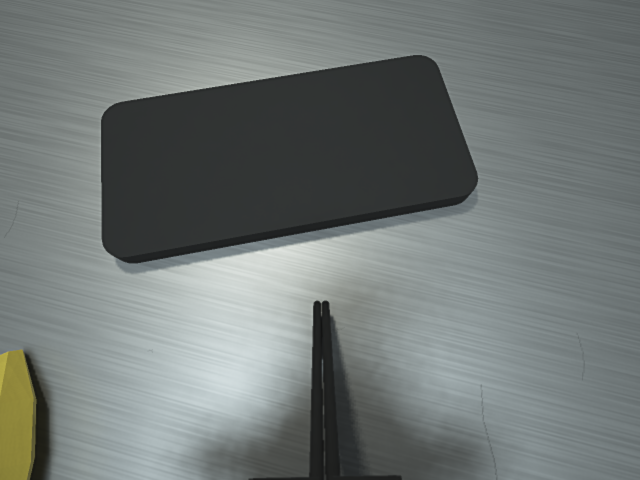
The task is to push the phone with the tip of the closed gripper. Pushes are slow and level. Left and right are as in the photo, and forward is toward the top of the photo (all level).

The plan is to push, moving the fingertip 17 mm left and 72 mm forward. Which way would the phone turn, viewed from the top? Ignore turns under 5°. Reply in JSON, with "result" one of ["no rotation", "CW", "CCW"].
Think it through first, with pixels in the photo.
The push goes from [321, 318] to [284, 159].
In the photo, it goes mostly up.
The center of mass is at [284, 152].
The push's line passes through the center of mass.
Pushing up, through the center of mass, slides it with almost no turn.
Answer: {"result": "no rotation"}
